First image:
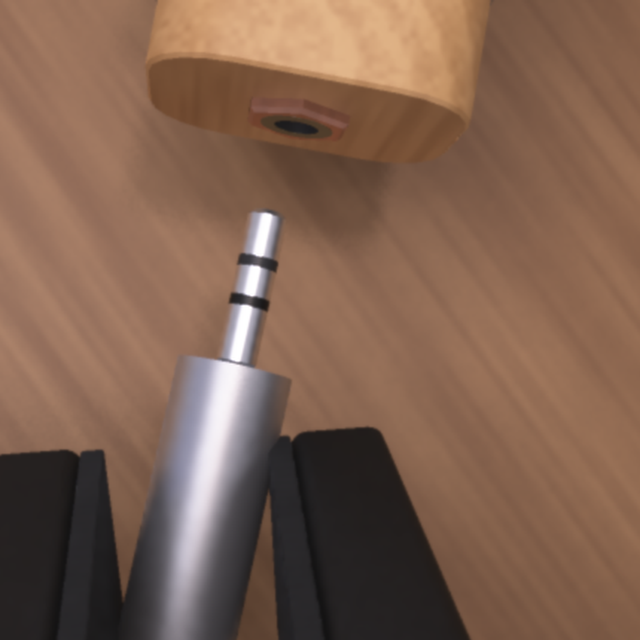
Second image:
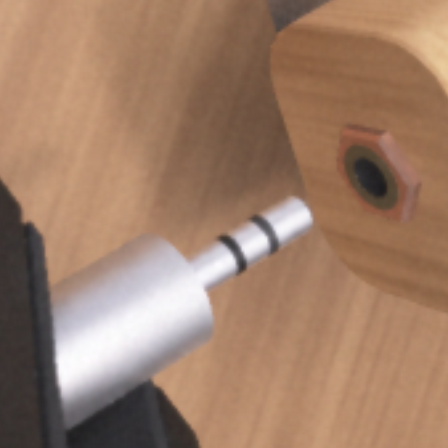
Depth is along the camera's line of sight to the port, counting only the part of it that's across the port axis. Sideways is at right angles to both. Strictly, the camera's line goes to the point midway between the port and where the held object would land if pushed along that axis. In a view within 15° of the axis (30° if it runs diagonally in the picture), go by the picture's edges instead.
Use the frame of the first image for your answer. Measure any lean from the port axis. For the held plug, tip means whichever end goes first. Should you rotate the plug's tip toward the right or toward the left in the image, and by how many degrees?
Toward the left, 2.2°
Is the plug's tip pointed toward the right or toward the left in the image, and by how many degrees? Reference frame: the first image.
Toward the right, 2.2°
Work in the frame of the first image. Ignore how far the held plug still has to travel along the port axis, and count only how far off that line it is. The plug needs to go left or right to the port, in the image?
Right
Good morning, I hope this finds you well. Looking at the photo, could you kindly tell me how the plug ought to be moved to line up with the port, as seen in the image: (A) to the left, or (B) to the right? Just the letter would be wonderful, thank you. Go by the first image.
B
